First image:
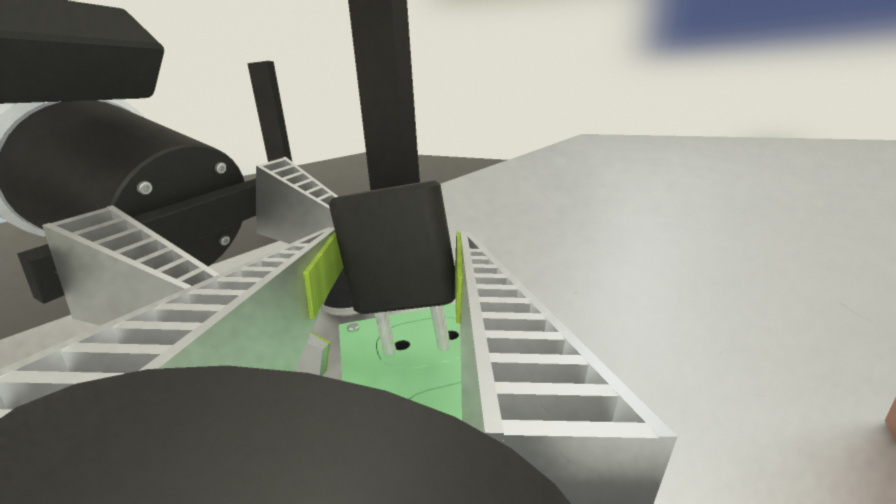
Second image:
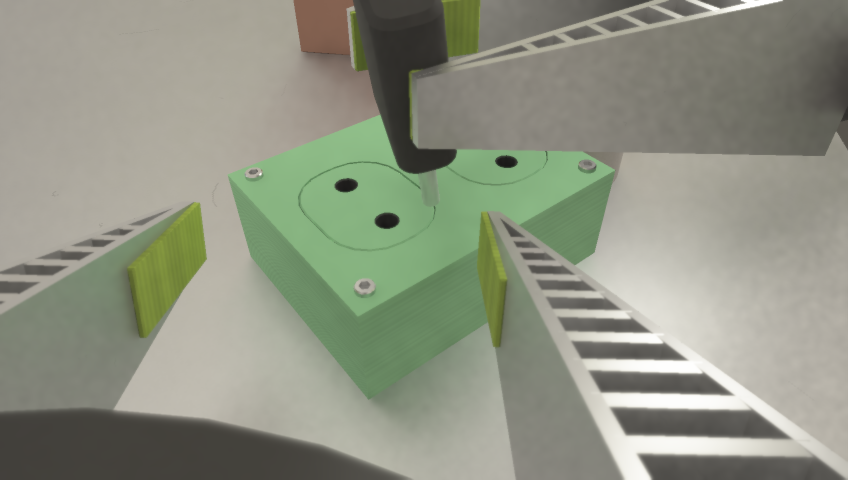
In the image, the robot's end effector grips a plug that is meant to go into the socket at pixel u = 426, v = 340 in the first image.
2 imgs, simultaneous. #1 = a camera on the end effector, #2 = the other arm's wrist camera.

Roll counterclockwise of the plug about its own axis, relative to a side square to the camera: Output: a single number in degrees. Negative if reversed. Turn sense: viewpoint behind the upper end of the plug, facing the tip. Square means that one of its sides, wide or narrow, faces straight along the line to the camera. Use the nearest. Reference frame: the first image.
-18

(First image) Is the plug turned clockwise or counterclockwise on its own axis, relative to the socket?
clockwise

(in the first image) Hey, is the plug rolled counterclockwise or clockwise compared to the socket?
clockwise

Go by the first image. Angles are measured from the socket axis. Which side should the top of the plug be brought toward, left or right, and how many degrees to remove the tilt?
Right, 6°

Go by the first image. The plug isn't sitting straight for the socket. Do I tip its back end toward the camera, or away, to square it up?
Toward

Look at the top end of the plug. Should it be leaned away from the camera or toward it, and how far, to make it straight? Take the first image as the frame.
Toward the camera, 10 degrees

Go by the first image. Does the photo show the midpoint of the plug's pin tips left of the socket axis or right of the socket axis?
left

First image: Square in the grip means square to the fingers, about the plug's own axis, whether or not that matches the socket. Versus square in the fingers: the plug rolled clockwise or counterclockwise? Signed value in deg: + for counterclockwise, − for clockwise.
-9

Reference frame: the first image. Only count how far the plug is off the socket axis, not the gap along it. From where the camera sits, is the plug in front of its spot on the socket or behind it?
in front
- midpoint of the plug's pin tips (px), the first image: (417, 351)
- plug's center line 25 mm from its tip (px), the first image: (402, 280)
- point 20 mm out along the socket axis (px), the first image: (423, 292)
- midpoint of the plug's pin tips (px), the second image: (421, 175)
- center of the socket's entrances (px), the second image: (365, 202)
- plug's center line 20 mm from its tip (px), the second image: (412, 115)
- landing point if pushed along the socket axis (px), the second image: (422, 193)
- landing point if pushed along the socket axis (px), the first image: (418, 365)

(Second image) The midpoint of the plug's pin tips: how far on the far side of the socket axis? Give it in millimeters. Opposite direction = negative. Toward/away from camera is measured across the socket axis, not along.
2.6

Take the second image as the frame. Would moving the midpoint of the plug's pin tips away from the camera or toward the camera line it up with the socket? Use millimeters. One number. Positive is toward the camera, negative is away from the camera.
2.6

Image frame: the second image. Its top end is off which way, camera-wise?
Toward the camera.

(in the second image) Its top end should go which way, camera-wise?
Away from the camera.
